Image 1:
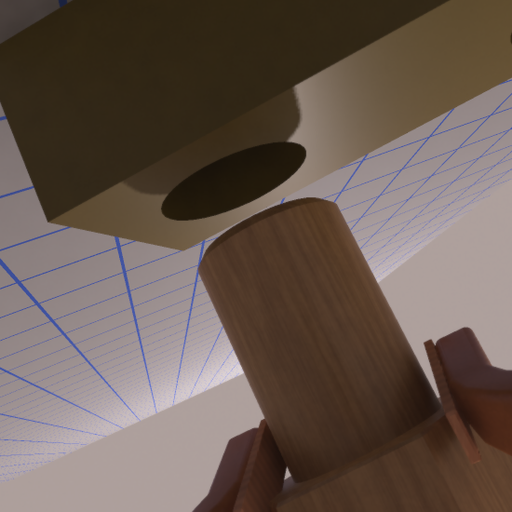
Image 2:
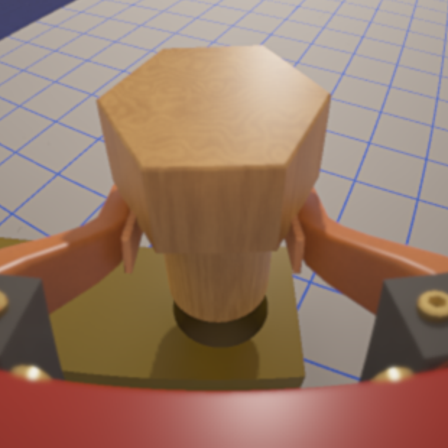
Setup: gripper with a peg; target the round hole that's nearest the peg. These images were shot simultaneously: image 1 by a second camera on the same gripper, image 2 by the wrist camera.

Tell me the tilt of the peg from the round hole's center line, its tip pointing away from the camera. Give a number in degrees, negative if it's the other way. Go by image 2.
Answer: 2
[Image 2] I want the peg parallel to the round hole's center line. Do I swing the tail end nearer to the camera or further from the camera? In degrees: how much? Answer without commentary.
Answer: 2° further
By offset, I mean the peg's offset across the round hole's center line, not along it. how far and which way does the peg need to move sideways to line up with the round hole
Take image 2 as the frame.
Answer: 0.8 mm right
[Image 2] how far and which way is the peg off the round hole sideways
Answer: 0.8 mm left
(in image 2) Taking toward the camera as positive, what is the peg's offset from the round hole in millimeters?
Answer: -1.9 mm
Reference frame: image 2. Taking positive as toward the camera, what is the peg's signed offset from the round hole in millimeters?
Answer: -1.9 mm
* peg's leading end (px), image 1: [265, 231]
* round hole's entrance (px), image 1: [236, 183]
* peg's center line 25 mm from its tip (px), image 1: [325, 354]
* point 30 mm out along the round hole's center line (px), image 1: [304, 331]
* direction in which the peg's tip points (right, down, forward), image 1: [-0.45, -0.87, 0.20]
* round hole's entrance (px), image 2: [220, 306]
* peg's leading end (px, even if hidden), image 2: [218, 282]
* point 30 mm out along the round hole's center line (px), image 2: [222, 245]
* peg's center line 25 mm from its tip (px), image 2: [217, 228]
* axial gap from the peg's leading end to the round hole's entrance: 10.1 mm
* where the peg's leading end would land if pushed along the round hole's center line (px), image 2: [218, 301]
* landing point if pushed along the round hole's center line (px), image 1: [243, 183]
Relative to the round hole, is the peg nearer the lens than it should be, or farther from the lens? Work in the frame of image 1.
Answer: Farther
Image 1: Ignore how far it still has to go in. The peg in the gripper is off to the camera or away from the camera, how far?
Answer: Away from the camera, 1.7 mm.
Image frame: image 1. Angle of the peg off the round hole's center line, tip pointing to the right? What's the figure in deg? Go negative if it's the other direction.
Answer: -1
